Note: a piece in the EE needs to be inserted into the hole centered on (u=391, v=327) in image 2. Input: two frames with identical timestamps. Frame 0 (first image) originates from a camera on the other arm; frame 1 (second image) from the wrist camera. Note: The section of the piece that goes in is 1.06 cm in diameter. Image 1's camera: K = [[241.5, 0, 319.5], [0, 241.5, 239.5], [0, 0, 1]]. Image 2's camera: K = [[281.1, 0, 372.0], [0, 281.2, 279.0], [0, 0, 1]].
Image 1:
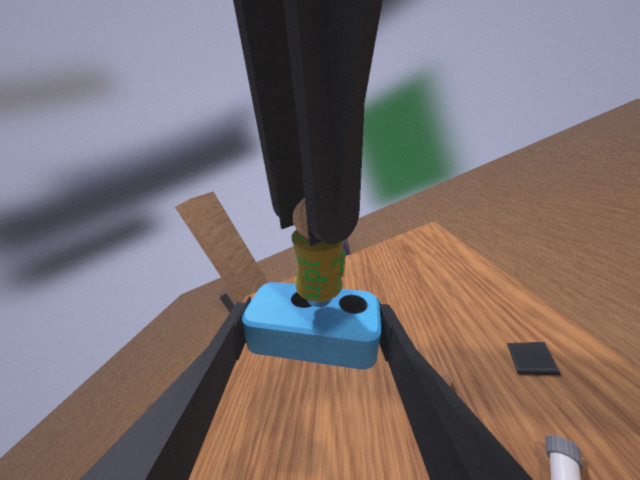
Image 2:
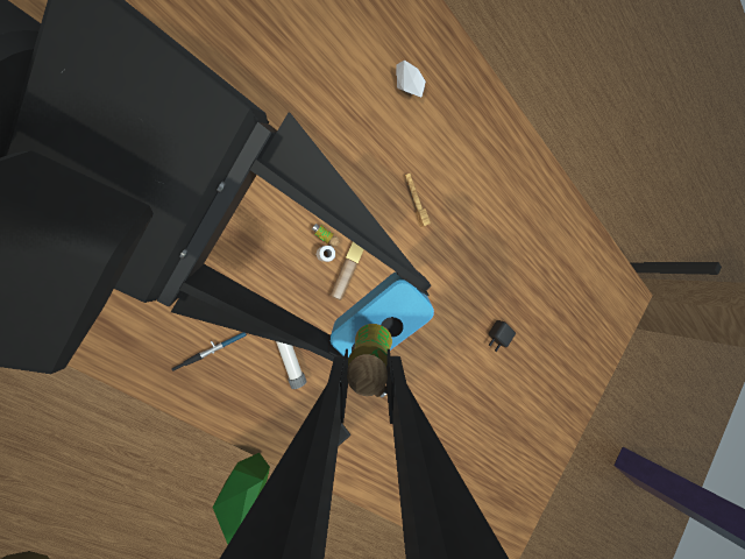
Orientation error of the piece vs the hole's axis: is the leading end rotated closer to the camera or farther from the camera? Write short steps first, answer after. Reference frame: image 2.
Leading end at (374, 334)
30 mm back along its center line: (368, 367)
If it were straight, that would be at (375, 372)
The difference has a component of 5.6 px closer to the camera
At about 2.08 px/mm, that's 5.6 / 2.08 = 2.7 mm
Its rear end leans asin(2.7 / 30) = 5° that way, so its leading end points farther from the camera
Answer: farther

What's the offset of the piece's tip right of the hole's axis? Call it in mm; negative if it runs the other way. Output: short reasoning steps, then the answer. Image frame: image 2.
Leading end at (374, 334), hole at (391, 327)
Gap along the axis ≈ 5.7 mm
Pushed straight in, it lands at (374, 328)
Its miss has a component of 17.4 px left
Scale that way ≈ 1.91 px/mm
Offset = 17.4 / 1.91 = 9.1 mm
Answer: -9.1

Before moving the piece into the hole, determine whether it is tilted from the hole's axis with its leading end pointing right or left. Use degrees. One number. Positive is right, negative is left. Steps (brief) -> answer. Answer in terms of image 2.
Leading end at (374, 334)
30 mm back along its center line: (368, 367)
If it were straight, that would be at (375, 372)
The difference has a component of 6.1 px left
At about 2.48 px/mm, that's 6.1 / 2.48 = 2.5 mm
Its rear end leans asin(2.5 / 30) = 5° that way, so its leading end points right
Answer: 5
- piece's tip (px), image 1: (319, 297)
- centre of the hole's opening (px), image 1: (304, 298)
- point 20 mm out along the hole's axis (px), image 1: (303, 258)
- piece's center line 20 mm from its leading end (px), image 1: (318, 256)
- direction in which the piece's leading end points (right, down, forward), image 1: [0.01, 0.85, 0.53]
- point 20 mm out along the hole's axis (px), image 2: (394, 348)
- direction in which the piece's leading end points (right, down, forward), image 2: [0.09, -0.25, 0.96]
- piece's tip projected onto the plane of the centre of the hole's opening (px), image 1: (319, 308)
